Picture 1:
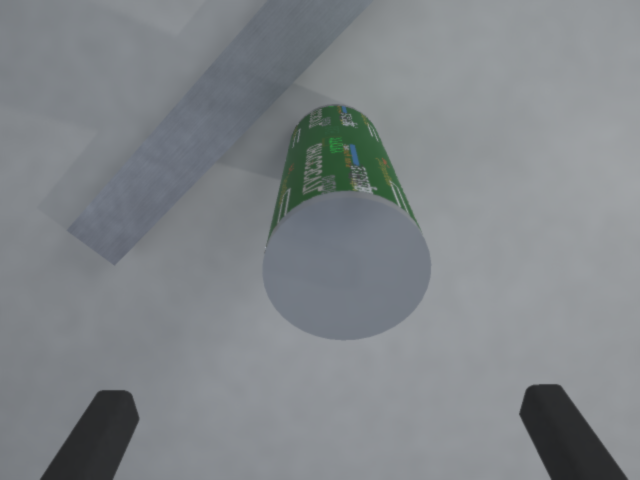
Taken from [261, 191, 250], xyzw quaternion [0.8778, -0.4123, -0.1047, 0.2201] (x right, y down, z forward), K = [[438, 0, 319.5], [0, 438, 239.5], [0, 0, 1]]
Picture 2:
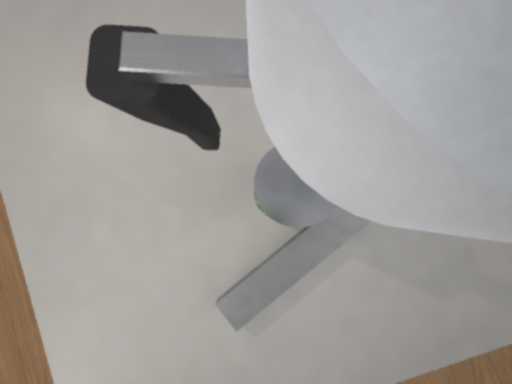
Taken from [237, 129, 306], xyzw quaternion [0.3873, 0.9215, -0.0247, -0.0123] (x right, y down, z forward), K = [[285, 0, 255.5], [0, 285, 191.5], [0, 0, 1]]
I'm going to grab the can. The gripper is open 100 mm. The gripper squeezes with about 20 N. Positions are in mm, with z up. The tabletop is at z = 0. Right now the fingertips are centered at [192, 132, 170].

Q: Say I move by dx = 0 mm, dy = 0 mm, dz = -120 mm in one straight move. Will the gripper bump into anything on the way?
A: Yes

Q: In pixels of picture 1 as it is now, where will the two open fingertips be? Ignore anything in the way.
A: [225, 213] and [424, 209]

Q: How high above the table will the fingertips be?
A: 50 mm
